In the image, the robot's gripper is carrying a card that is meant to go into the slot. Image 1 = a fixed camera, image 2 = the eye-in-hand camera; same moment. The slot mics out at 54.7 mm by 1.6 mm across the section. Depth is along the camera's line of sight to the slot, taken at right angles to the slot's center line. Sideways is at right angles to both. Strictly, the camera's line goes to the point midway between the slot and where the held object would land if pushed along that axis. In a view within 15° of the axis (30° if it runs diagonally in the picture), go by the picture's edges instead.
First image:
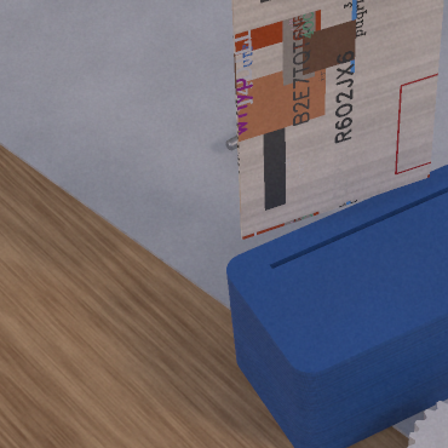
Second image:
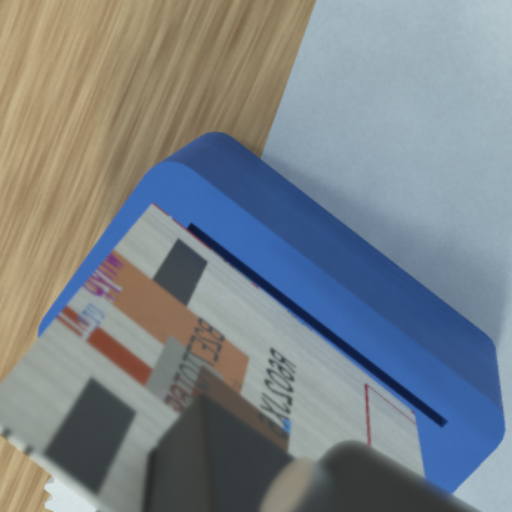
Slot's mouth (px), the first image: x=362, y=226
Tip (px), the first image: x=337, y=207
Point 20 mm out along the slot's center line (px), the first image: x=362, y=171
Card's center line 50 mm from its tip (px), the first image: x=341, y=43
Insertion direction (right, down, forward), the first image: [0.05, 0.62, 0.78]
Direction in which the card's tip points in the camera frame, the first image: [0.02, 0.69, 0.73]
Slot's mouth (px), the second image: x=317, y=325
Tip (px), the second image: x=283, y=310
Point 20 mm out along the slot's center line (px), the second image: x=301, y=365
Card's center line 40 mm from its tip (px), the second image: x=267, y=404
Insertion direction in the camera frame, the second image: [0.21, -0.29, 0.93]
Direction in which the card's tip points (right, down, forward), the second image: [0.13, -0.29, 0.95]
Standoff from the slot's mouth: 9 mm
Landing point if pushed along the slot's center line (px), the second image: x=291, y=294
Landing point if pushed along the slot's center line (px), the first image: x=337, y=232
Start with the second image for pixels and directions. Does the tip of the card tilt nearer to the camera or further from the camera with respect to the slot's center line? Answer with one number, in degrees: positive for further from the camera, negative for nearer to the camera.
2
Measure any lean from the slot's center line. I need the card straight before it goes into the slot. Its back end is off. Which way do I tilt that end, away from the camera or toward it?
Away from the camera.
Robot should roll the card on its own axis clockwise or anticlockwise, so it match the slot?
anticlockwise
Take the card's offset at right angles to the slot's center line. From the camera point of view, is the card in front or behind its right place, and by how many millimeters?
In front, 3 mm
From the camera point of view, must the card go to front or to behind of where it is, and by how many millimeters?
To behind, 3 mm
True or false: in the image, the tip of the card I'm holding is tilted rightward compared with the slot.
False
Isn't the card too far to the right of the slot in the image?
No
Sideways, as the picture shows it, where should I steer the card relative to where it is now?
Further right
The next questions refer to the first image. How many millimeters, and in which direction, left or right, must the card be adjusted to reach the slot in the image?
7 mm, right
